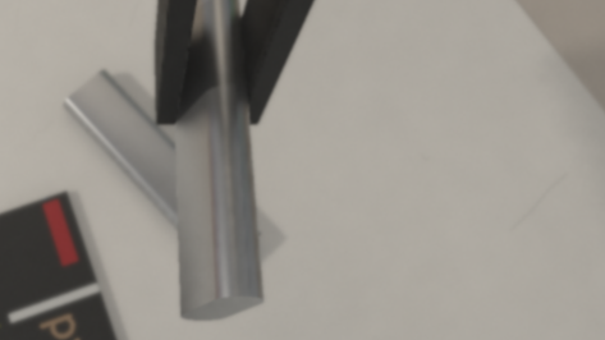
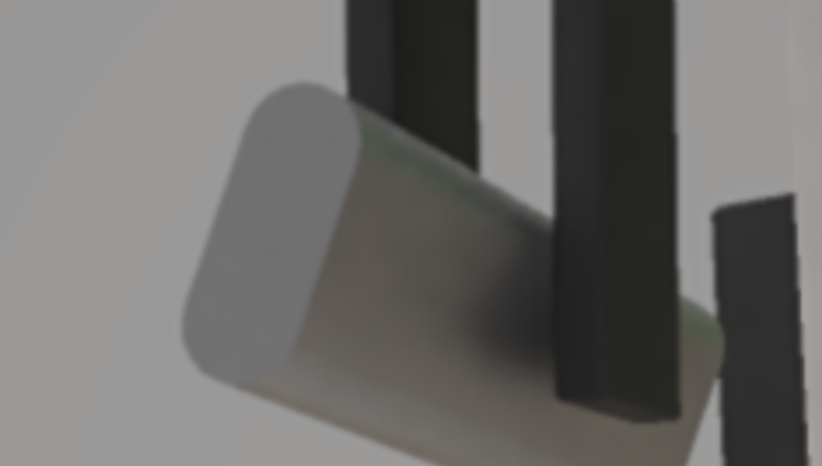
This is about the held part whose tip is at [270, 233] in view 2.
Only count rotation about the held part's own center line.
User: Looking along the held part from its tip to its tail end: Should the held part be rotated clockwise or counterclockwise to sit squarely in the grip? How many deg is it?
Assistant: Counterclockwise, 19.4°
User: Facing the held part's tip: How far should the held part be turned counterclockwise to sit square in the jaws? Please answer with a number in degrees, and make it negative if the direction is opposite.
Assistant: +19.4
